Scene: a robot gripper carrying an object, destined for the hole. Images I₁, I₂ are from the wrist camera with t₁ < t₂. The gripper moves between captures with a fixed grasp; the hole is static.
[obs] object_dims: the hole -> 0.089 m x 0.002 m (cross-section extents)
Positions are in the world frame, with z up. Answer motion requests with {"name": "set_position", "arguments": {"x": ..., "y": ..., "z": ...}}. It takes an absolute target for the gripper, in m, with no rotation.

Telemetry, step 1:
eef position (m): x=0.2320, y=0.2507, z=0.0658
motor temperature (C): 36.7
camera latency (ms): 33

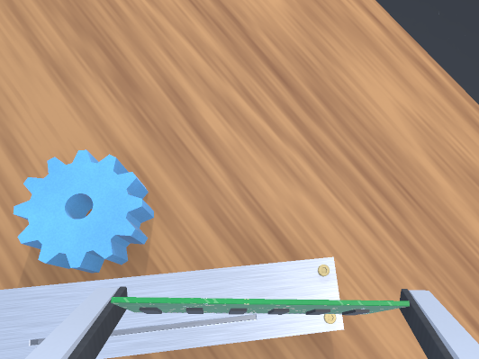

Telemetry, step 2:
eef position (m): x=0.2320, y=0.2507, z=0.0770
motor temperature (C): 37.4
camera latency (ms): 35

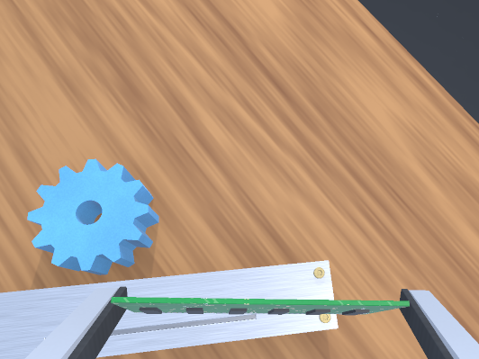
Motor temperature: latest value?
37.4 C
